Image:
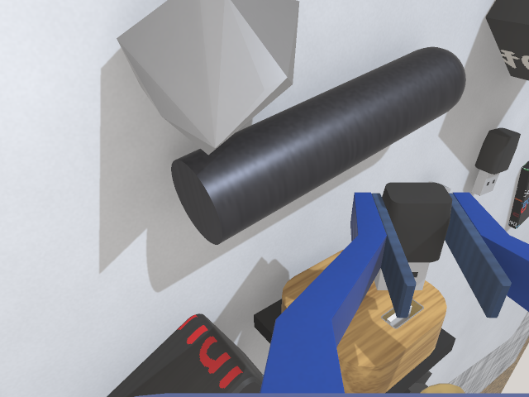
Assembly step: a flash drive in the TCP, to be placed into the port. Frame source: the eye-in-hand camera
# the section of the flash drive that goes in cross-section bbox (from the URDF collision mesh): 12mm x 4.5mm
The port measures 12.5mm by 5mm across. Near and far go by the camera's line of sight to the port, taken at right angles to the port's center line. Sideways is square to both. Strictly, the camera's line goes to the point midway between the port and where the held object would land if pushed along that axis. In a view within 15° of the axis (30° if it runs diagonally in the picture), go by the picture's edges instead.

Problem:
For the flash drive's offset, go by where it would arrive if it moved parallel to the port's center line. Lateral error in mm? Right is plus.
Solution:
-2.9 mm
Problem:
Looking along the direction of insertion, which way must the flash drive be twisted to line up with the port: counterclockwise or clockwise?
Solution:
counterclockwise
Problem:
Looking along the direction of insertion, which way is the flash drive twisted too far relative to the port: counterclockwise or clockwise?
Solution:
clockwise
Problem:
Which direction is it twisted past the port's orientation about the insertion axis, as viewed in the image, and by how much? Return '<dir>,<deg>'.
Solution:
clockwise,37
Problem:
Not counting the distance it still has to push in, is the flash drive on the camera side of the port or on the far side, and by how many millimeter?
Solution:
On the camera side, 3.0 mm.
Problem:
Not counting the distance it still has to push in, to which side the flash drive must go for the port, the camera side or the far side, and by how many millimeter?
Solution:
To the far side, 3.0 mm.
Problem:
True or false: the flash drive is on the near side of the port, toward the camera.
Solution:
True
